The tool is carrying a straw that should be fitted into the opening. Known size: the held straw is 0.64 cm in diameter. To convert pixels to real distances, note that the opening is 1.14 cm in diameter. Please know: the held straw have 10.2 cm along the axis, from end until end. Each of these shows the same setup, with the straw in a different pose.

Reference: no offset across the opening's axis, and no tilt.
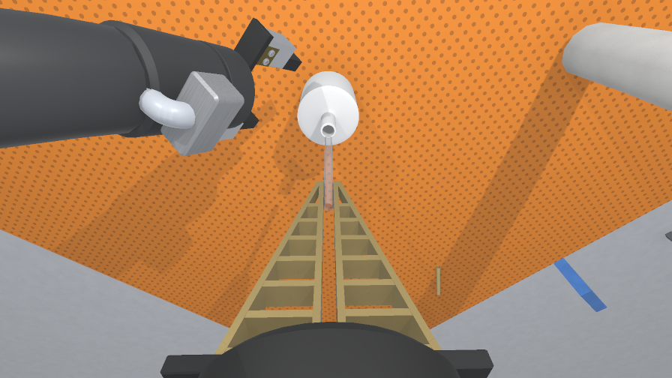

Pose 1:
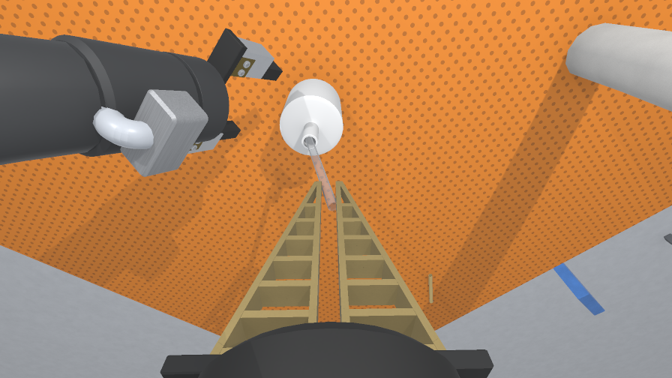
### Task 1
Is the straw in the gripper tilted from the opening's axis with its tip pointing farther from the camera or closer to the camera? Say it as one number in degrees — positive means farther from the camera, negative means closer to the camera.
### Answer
2

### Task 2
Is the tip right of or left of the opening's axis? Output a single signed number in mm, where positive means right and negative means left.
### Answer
-0.8

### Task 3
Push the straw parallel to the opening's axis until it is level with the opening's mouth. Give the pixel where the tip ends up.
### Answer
(309, 137)

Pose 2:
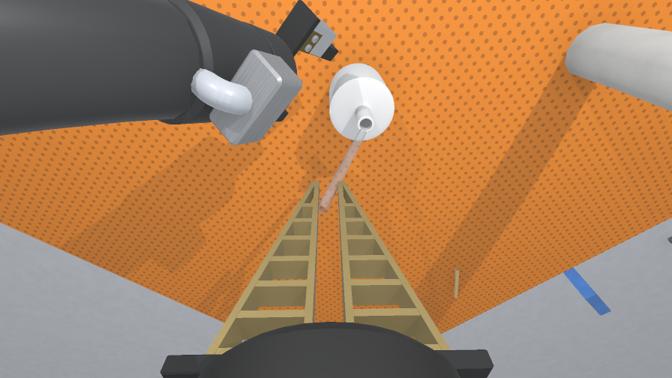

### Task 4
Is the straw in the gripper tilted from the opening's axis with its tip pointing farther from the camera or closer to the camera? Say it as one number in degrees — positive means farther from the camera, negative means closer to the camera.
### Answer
0

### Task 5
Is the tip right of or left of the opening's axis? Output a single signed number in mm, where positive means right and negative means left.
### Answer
-4.0

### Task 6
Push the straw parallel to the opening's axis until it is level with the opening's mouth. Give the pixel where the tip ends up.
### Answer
(361, 127)

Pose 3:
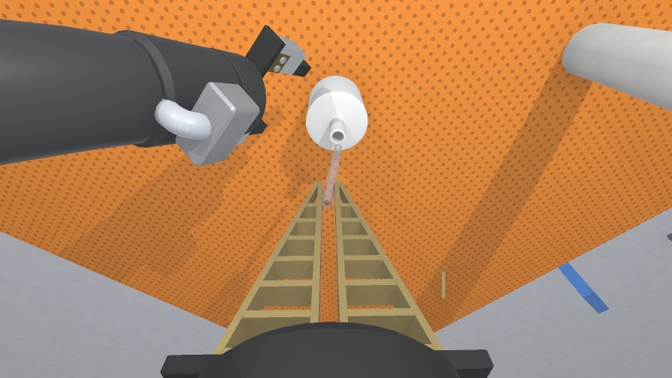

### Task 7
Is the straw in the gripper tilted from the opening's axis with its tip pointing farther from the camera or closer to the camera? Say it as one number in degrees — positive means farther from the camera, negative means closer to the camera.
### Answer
6

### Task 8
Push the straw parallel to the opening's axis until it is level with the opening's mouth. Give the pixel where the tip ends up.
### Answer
(337, 140)

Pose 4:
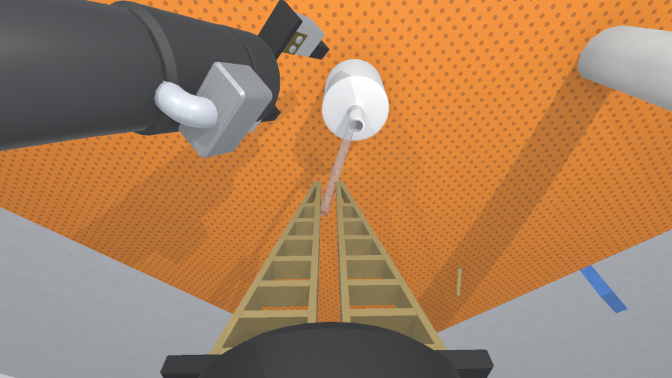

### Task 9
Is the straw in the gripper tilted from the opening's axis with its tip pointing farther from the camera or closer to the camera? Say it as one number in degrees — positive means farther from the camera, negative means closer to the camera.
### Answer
-10

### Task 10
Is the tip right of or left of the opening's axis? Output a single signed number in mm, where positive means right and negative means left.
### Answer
-2.6

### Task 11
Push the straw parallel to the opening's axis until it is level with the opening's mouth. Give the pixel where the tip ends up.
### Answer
(353, 120)

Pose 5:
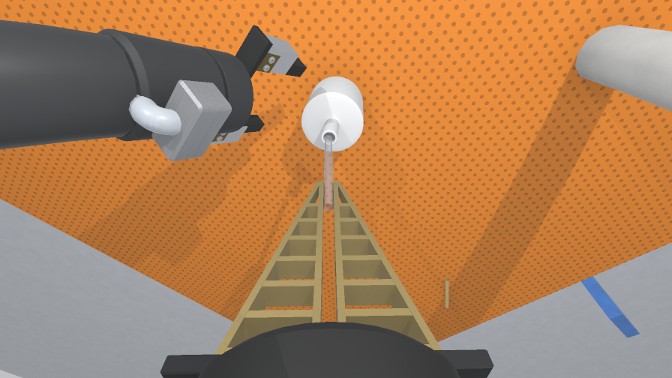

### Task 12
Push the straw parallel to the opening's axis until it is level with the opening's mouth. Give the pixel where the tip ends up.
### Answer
(329, 133)

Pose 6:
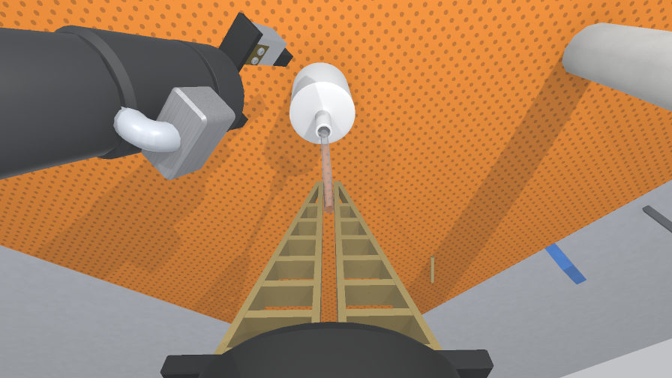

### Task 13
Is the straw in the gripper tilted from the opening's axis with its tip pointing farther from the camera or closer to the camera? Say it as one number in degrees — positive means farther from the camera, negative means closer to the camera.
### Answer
0

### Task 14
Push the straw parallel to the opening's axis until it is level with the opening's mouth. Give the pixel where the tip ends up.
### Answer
(324, 132)

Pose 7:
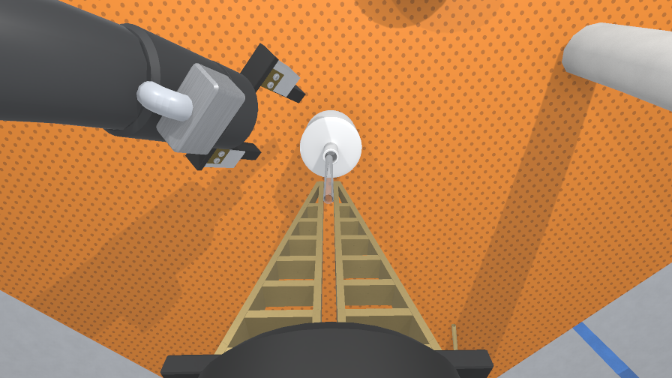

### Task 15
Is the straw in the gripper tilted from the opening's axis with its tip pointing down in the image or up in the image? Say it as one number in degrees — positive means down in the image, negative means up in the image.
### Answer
1

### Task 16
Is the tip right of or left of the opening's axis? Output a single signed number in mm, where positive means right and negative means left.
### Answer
-1.6

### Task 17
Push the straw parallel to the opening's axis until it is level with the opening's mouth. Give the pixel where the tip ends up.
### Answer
(329, 158)
